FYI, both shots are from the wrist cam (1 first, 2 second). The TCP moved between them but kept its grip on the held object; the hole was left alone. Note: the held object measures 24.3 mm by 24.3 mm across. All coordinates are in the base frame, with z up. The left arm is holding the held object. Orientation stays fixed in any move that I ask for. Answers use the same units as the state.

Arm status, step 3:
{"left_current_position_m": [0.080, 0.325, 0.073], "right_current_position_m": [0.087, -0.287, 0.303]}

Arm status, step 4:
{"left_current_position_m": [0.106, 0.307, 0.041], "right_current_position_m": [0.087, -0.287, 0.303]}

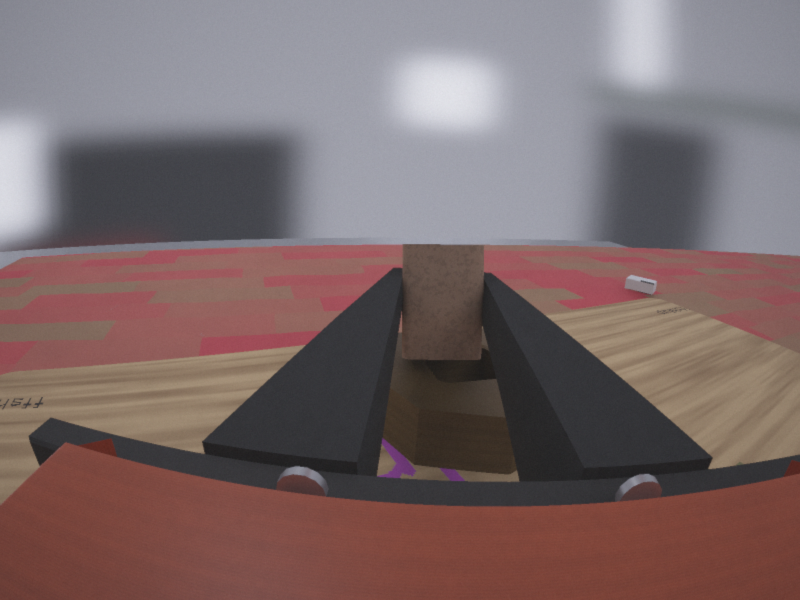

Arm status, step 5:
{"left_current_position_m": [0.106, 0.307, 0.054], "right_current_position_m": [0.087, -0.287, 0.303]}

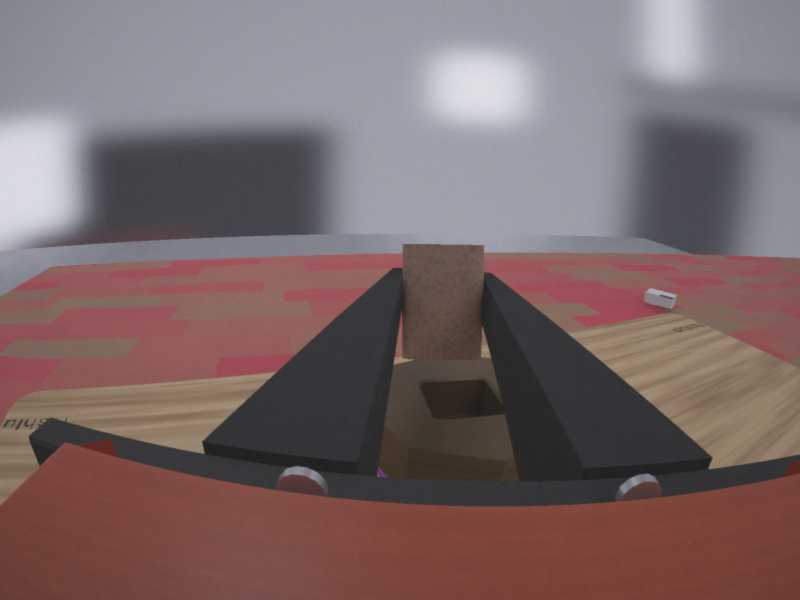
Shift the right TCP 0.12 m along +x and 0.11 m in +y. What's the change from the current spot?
[0.120, 0.110, 0.000]

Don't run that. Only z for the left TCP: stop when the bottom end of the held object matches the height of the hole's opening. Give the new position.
[0.106, 0.307, 0.038]
